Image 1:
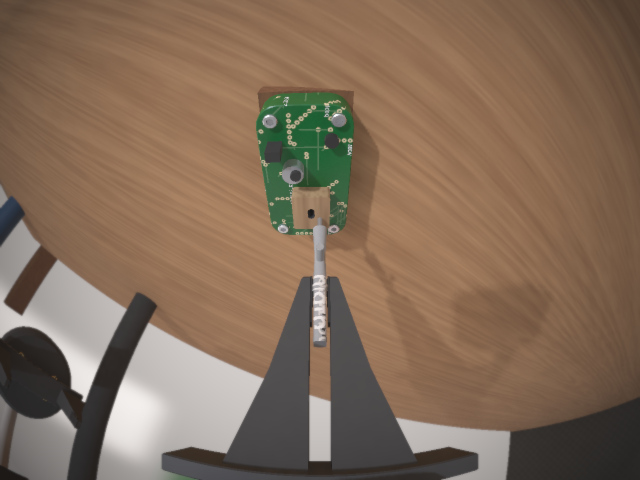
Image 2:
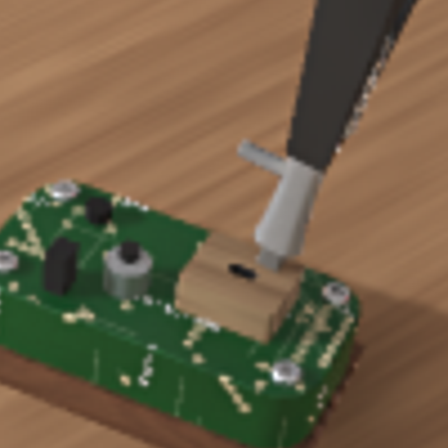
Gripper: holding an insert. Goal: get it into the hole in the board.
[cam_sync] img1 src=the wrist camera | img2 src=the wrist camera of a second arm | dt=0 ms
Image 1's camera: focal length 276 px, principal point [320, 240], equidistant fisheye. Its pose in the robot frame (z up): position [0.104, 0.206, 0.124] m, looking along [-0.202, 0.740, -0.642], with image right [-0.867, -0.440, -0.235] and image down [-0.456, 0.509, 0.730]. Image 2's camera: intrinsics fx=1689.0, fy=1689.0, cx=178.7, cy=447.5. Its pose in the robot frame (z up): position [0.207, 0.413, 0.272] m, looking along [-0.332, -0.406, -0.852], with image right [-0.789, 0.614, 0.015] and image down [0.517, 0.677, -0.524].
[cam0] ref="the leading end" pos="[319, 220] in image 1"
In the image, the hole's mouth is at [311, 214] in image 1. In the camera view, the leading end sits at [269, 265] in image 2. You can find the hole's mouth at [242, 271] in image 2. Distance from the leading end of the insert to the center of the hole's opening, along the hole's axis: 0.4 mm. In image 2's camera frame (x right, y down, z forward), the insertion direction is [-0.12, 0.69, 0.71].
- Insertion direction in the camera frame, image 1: [-0.01, -0.75, 0.66]
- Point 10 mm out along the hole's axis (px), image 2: [251, 225]
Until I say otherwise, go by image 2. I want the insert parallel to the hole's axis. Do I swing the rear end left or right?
Left
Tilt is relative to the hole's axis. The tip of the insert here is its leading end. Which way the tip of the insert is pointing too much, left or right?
It points too much to the left.
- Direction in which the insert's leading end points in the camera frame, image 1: [0.00, -0.83, 0.55]
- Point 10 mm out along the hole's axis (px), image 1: [310, 232]
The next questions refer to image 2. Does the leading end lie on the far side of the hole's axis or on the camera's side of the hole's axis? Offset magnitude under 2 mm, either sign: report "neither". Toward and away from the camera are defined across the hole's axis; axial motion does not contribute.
Far side
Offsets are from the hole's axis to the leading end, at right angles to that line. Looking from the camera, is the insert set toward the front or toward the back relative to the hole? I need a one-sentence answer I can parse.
It is set toward the back.
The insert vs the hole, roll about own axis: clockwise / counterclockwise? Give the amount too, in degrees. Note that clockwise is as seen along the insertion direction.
Can't tell exactly from this view: somewhere between 6° clockwise and 21° counterclockwise. A closer look or another angle would help.
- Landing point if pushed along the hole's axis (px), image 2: [268, 267]
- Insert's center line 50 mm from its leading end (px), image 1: [319, 343]
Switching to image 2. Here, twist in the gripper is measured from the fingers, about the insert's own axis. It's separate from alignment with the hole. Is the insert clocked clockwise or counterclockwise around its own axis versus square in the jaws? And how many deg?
Hard to tell from this view: somewhere between 5° clockwise and 23° counterclockwise. A closer look or another angle would help.
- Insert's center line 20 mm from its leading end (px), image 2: [303, 176]
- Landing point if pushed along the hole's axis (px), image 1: [319, 219]
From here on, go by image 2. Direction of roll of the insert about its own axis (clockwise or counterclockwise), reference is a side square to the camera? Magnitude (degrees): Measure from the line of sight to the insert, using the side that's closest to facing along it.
Can't tell exactly from this view: probably between 45° clockwise and 16° counterclockwise. A closer look or another angle would help.
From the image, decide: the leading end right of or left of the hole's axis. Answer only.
Right
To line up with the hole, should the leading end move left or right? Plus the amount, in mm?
Left, 4.2 mm
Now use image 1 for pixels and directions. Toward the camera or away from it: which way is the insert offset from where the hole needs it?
Away
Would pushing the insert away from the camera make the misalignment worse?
Yes
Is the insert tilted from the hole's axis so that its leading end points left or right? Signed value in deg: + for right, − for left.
0
